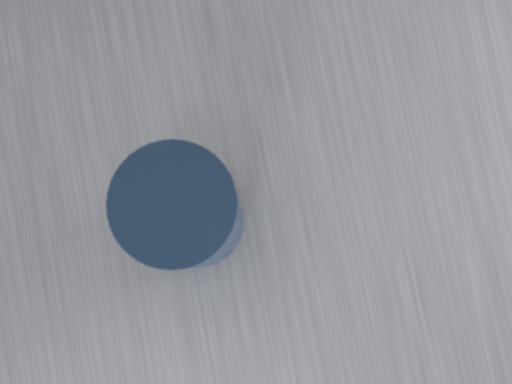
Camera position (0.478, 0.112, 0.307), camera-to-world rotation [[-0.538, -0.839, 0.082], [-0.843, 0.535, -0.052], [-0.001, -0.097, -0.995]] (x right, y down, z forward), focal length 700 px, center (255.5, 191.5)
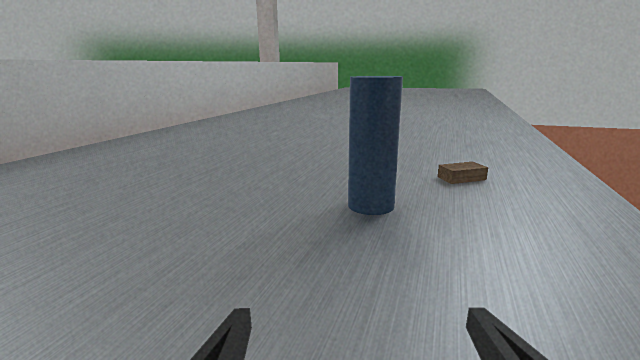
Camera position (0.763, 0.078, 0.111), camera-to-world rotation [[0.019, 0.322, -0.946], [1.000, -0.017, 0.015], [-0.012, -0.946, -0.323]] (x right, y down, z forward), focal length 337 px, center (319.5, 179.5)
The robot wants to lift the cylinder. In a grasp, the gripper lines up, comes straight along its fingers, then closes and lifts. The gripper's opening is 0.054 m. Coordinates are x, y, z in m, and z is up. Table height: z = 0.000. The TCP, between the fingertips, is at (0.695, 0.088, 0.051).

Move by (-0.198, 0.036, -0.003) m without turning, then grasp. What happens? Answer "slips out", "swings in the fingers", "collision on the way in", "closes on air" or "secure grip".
secure grip

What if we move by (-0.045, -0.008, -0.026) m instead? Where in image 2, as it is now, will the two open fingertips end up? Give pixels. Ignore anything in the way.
(254, 291) and (389, 290)

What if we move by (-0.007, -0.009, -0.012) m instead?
(224, 336) and (417, 336)

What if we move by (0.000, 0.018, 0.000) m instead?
(323, 316) and (540, 315)

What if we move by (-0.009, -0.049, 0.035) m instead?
(40, 179) and (265, 177)

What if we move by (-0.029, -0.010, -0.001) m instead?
(237, 258) and (400, 257)

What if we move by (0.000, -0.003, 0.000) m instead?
(237, 318) and (453, 317)
